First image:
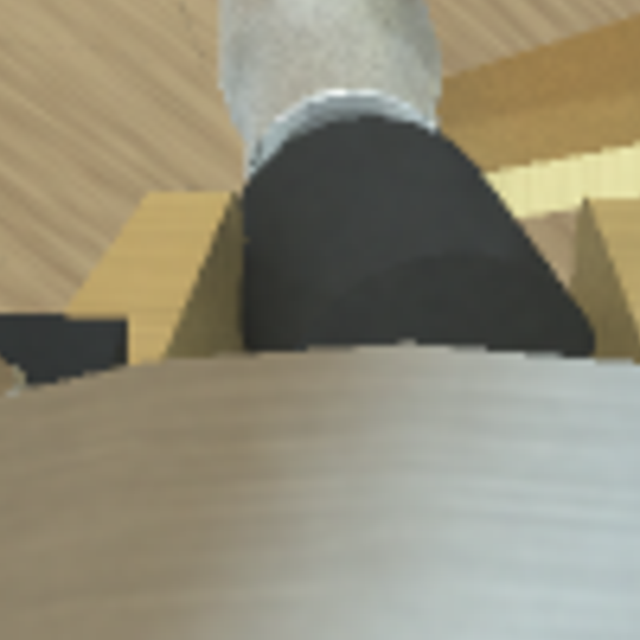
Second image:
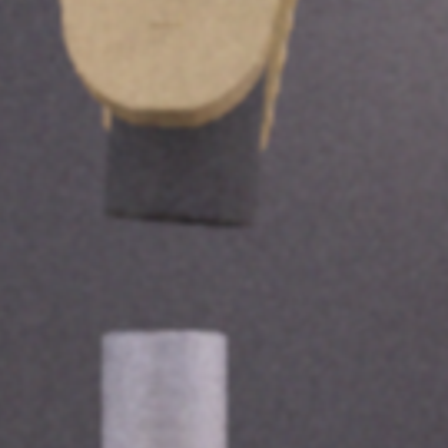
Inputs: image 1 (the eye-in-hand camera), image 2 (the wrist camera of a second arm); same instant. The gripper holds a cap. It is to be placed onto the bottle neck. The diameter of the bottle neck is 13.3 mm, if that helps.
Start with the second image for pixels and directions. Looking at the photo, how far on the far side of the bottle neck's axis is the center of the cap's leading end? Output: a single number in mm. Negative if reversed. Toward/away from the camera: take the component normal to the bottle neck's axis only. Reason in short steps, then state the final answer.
The second image: leading end at [179, 221], bottle neck at [163, 335]
The first image: leading end at [363, 247], bottle neck at [350, 184]
Let g be the gap along the axis, d the offset away from the second image's camera, and s the offset to the right in the second image
s ≈ 1.7 mm
In the second image it looks 12.3 mm out along the axis: 1.0 g - 0.05 d = 12.3
In the first image it looks 0.2 mm across the axis (right is positive): -1.0 d + 0.05 s = 0.2
Solving: g = 12.3 mm, d = -0.1 mm
Answer: -0.1

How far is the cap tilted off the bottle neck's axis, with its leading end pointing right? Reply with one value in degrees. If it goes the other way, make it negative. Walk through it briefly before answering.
Leading end at [179, 221]
10 mm back along its center line: [185, 126]
If it were straight, that would be at [178, 128]
The difference has a component of 6.8 px right
At about 9.29 px/mm, that's 6.8 / 9.29 = 0.7 mm
Its back end leans asin(0.7 / 10) = 4° that way, so its leading end points left
Answer: -4

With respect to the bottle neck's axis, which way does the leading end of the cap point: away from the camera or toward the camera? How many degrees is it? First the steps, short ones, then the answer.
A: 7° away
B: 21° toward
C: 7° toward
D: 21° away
Leading end at [179, 221]
10 mm back along its center line: [185, 126]
If it were straight, that would be at [178, 128]
The difference has a component of 2.9 px toward the camera
At about 2.5 px/mm, that's 2.9 / 2.5 = 1.2 mm
Its back end leans asin(1.2 / 10) = 7° that way, so its leading end points away from the camera
Answer: A
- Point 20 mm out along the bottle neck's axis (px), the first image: [375, 340]
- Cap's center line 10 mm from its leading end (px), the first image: [398, 318]
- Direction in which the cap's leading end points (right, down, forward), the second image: [-0.07, 0.99, 0.11]
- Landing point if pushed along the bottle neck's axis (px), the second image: [179, 335]
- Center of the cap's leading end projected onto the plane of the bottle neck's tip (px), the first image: [349, 160]
